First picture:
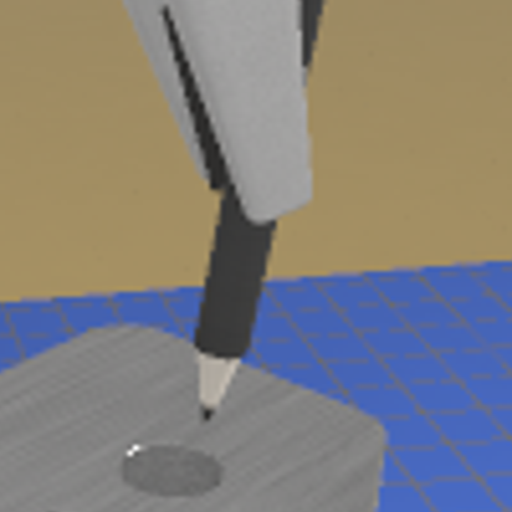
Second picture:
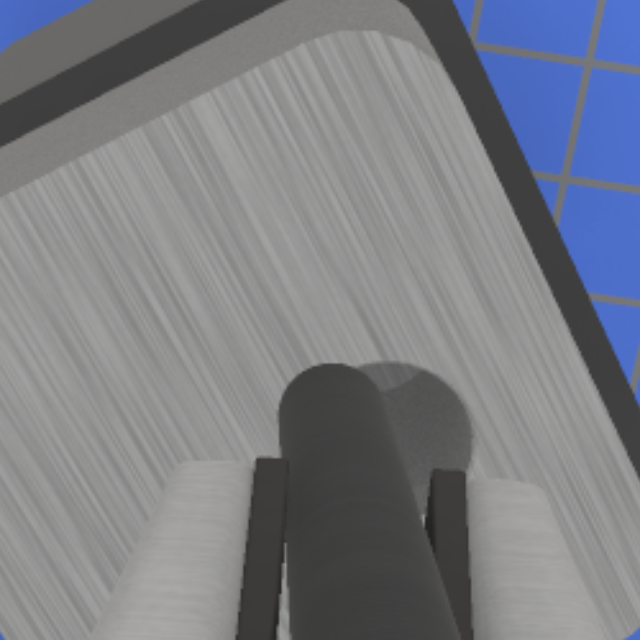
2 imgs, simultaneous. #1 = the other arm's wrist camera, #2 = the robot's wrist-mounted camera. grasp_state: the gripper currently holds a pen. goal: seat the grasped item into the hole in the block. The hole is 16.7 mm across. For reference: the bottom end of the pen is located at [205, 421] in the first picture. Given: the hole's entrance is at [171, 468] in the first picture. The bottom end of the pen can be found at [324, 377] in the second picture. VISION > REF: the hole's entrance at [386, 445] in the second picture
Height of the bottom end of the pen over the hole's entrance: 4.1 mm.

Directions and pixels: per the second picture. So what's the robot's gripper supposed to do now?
Swing the pen's rear end 2 degrees to the left and 7 degrees further from the camera, pivoting on its leading end. Shift the pen 5.2 mm to the right and 9.1 mm further from the camera. Then push it straight in.
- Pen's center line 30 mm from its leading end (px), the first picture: [239, 255]
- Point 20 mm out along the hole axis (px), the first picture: [177, 360]
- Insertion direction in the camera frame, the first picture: [0.03, 0.87, 0.50]
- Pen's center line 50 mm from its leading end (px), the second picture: [359, 566]
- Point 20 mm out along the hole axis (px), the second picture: [399, 536]
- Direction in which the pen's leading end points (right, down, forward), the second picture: [-0.03, -0.23, 0.97]
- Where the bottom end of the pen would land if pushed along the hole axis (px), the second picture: [323, 362]
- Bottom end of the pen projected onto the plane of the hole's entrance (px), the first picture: [204, 442]
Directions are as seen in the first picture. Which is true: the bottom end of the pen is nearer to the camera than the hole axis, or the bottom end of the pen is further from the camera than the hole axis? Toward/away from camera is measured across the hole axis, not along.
Further
